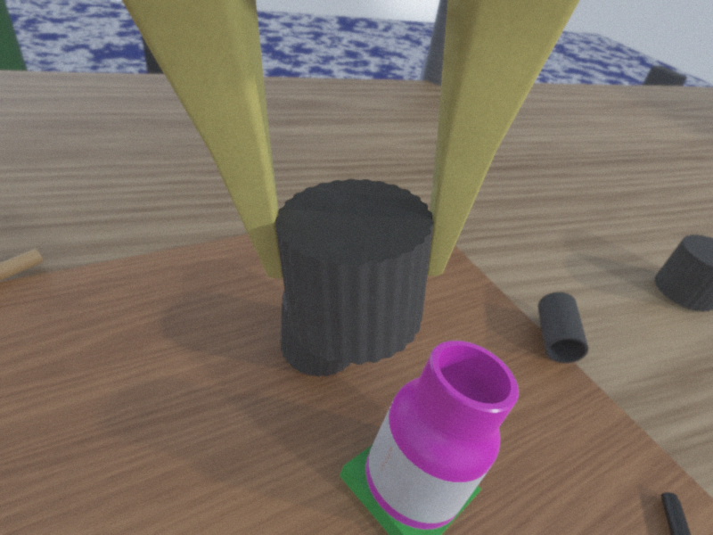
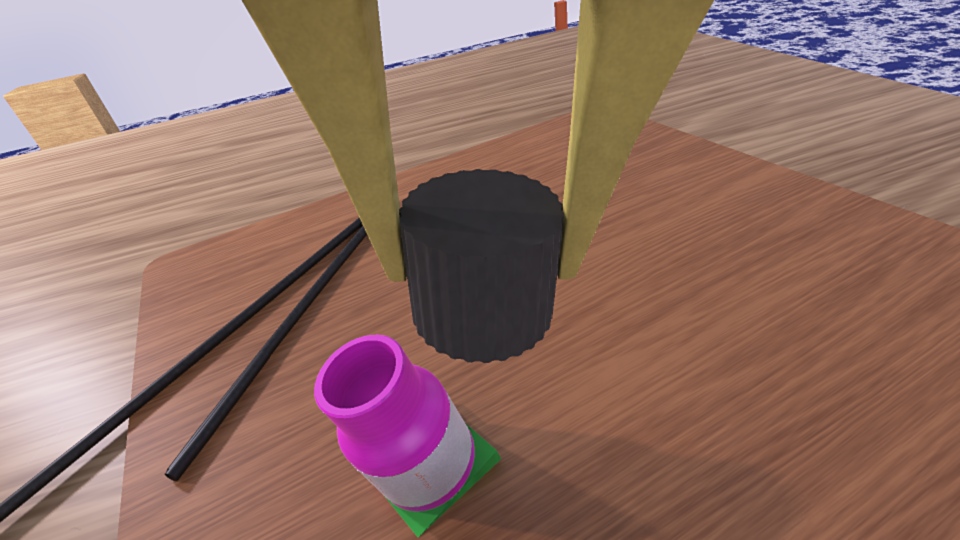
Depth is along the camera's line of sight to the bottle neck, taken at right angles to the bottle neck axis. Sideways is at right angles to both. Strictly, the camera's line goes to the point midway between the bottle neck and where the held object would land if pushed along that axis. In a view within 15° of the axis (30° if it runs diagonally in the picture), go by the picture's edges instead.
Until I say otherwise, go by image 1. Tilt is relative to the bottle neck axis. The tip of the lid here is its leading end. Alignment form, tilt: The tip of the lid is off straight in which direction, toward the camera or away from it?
The tip is off straight by 11° away from the camera.
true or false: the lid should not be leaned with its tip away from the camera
true
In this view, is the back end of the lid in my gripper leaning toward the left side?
Yes
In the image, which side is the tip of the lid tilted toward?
Right
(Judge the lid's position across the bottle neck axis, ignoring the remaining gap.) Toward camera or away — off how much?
16 mm toward the camera.
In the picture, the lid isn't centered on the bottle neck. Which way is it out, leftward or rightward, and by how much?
Leftward, 34 mm
